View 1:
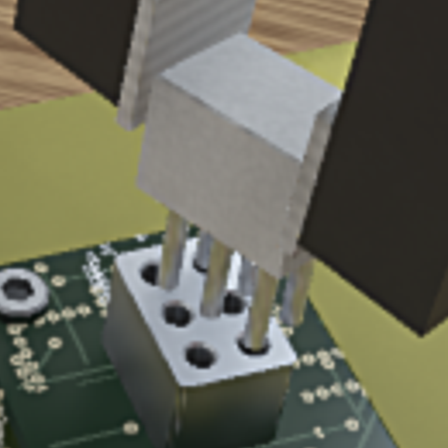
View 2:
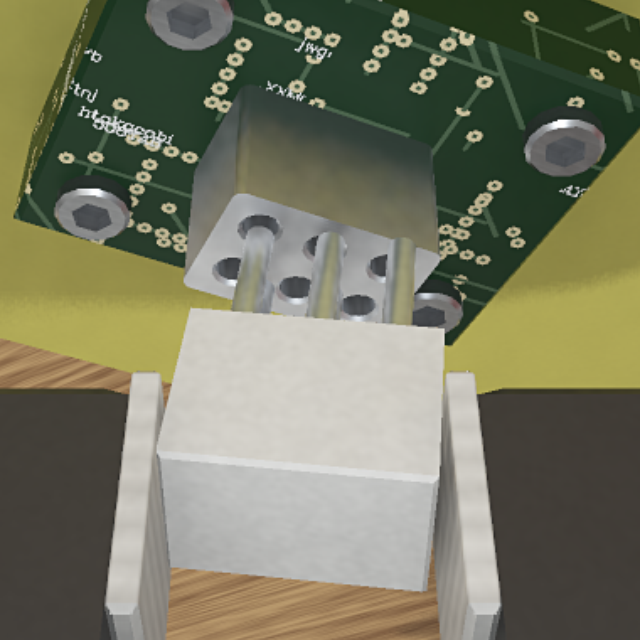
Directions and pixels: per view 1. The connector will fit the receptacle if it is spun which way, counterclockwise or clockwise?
clockwise

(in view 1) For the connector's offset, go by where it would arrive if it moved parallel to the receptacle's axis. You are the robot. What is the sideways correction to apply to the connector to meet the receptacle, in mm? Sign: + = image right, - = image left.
-2.0 mm

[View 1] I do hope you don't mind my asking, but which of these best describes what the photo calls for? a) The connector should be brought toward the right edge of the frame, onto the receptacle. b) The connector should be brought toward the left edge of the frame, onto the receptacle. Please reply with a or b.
b

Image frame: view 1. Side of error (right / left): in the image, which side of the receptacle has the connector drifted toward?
Right

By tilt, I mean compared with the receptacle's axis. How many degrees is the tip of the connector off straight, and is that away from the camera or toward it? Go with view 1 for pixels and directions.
8°, toward the camera

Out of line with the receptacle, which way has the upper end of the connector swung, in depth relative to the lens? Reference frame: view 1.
Away from the lens

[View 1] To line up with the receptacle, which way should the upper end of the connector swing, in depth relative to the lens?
Toward the lens
